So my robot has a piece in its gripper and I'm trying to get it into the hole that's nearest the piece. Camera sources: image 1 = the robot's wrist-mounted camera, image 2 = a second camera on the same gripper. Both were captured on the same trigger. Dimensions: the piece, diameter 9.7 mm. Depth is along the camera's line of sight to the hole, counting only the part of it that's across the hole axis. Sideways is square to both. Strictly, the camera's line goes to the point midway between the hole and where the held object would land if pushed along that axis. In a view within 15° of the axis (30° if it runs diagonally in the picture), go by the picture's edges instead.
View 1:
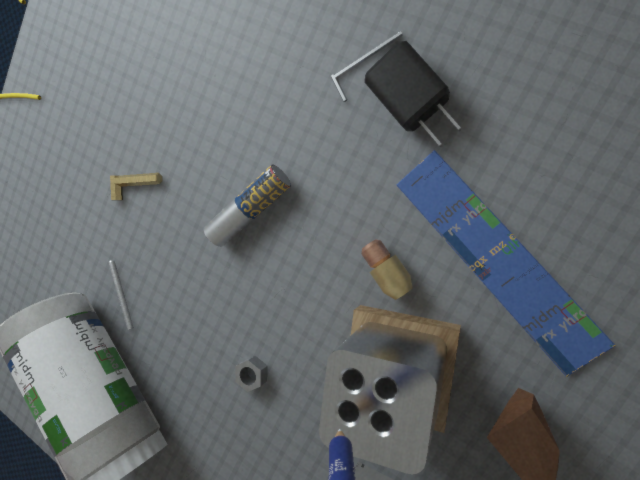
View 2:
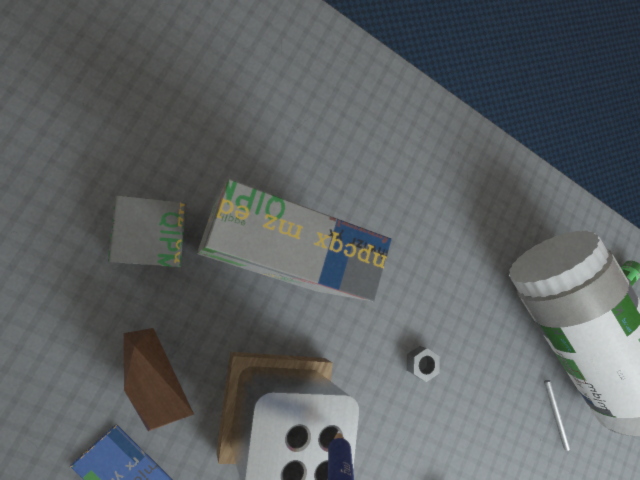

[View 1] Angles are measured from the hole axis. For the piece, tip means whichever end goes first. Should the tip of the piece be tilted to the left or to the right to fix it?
The tip should be tilted to the right.

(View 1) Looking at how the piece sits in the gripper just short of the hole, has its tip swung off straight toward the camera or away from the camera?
Its tip has swung 13.4° away from the camera.

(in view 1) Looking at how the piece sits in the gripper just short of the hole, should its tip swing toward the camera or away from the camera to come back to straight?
Its tip should swing 13.4° toward the camera.

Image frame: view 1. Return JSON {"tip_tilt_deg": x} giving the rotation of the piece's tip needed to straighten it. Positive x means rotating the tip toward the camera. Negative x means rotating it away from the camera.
{"tip_tilt_deg": 13.4}

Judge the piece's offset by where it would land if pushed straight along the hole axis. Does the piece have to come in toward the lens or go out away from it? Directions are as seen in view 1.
in

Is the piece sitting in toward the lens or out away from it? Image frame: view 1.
out
